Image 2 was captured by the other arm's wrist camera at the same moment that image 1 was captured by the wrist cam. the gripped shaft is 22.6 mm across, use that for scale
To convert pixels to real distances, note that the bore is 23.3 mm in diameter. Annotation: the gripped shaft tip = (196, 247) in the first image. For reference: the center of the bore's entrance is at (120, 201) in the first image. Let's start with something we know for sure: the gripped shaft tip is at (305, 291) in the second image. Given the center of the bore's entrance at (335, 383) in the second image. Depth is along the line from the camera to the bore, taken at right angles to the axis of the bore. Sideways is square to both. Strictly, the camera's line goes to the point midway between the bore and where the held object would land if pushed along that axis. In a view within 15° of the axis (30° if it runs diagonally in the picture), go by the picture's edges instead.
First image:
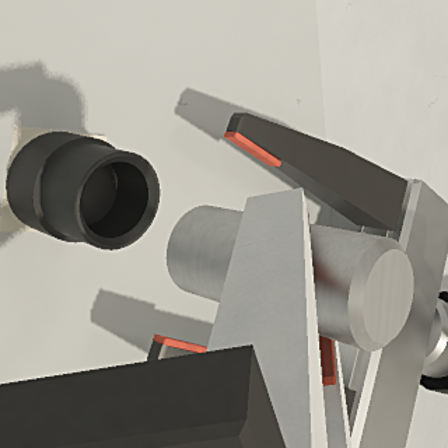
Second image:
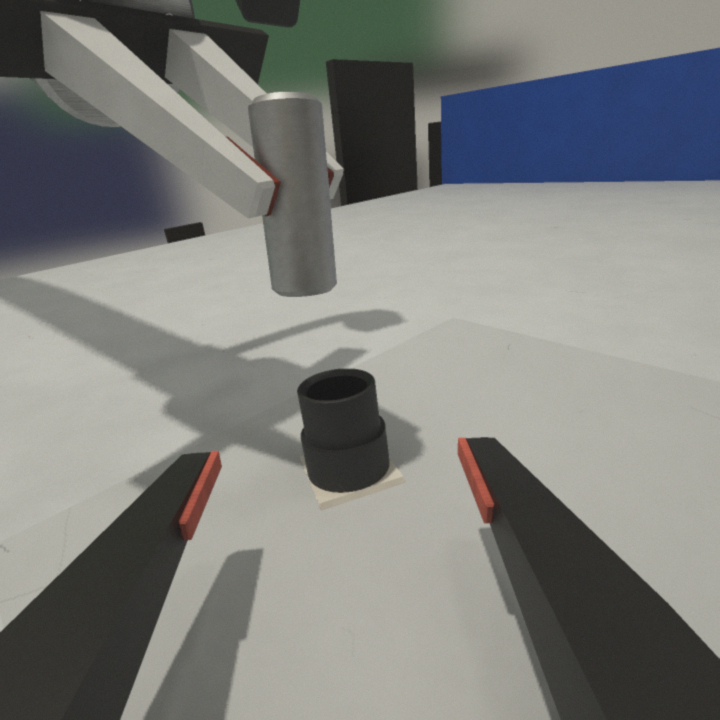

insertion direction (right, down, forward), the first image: [-0.76, -0.10, 0.64]
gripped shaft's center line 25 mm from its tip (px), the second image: (297, 216)

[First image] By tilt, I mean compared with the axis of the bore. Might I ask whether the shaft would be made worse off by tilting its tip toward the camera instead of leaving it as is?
No

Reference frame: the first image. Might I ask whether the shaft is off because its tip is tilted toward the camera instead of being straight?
No
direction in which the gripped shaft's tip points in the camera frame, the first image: [-0.75, -0.04, 0.66]
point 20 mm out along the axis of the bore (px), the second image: (328, 334)
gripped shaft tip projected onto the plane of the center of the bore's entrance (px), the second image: (321, 386)
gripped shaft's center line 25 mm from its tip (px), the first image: (265, 265)
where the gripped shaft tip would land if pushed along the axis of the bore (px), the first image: (115, 219)

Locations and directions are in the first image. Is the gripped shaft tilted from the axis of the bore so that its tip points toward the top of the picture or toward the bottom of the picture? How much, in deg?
down, 3.2°

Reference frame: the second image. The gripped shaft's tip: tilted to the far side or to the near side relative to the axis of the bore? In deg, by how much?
near side, 2.1°
